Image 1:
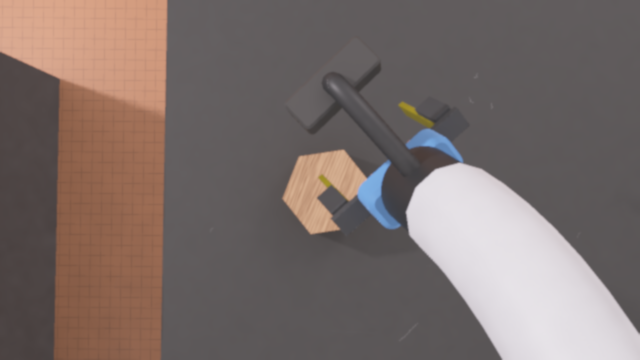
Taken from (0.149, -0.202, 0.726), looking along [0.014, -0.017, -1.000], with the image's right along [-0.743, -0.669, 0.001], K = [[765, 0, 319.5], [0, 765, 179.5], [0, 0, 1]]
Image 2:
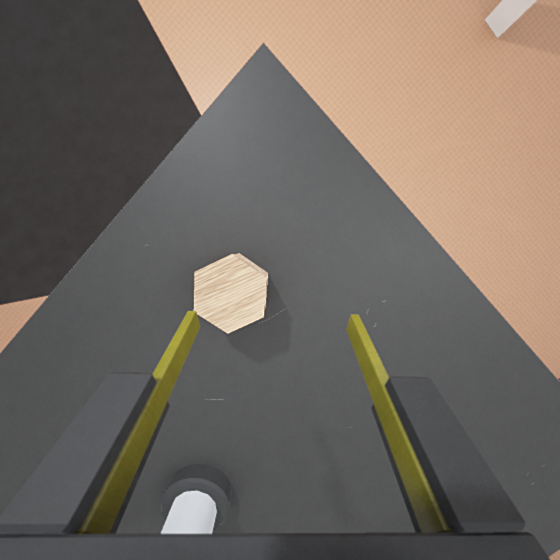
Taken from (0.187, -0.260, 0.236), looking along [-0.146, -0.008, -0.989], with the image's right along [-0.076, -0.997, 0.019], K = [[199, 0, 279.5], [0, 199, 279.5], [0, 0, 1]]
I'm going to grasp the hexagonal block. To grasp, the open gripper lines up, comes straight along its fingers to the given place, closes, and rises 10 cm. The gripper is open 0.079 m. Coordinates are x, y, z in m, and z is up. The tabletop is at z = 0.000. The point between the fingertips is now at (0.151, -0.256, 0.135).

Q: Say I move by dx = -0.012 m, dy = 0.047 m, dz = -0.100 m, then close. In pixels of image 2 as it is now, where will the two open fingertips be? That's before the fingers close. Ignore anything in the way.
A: (192, 300) and (269, 302)

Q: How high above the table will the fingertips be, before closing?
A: 0.035 m

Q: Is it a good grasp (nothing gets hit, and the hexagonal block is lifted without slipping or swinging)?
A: Yes.

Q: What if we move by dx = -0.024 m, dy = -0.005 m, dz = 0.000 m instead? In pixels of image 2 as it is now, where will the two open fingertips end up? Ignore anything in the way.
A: (214, 359) and (358, 361)

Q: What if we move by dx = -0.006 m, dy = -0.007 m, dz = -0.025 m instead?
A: (225, 313) and (344, 316)
